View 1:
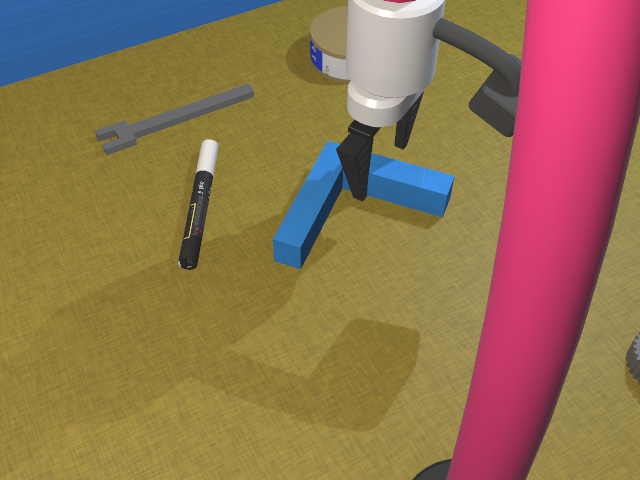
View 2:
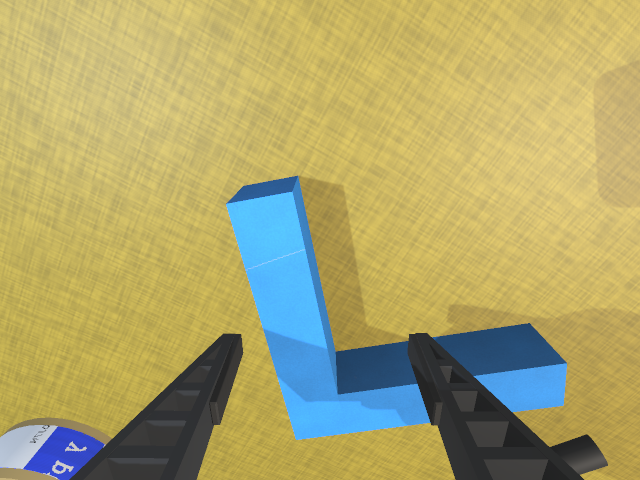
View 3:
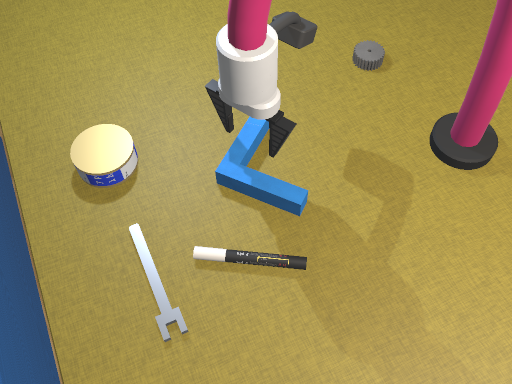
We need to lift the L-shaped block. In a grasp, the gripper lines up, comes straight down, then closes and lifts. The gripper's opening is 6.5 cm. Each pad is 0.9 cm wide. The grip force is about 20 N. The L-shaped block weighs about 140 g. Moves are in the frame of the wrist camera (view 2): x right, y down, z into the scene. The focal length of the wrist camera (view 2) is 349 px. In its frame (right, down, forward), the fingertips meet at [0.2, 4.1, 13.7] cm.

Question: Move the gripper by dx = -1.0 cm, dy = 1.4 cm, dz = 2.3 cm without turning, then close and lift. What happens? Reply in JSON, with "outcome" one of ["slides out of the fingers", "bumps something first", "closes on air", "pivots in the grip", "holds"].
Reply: {"outcome": "holds"}

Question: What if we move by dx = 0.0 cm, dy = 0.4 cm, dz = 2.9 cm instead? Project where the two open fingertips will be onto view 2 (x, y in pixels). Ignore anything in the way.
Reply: [256, 333] and [392, 333]

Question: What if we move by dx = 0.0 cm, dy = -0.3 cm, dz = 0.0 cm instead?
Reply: [242, 335] and [407, 334]
